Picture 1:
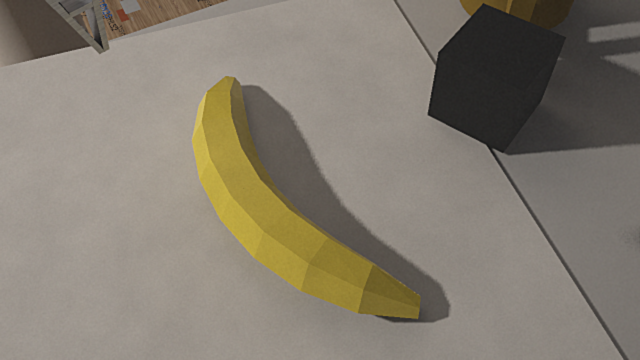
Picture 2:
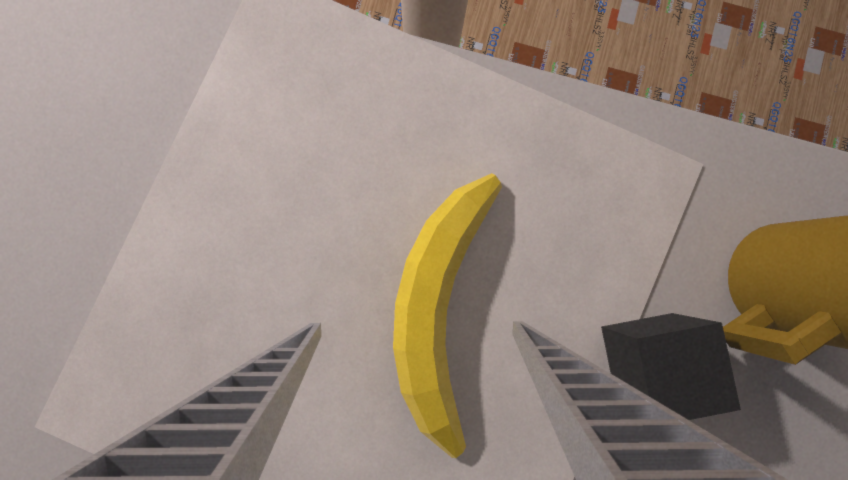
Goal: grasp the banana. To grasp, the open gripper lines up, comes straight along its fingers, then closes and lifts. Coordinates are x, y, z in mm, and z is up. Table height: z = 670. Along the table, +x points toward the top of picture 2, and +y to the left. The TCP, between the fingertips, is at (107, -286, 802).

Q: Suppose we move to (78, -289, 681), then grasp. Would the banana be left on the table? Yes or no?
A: No

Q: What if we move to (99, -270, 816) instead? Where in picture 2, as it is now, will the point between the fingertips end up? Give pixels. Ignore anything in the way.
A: (366, 362)

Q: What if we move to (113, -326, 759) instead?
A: (510, 299)

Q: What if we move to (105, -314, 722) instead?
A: (473, 310)

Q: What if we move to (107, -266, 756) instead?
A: (370, 313)
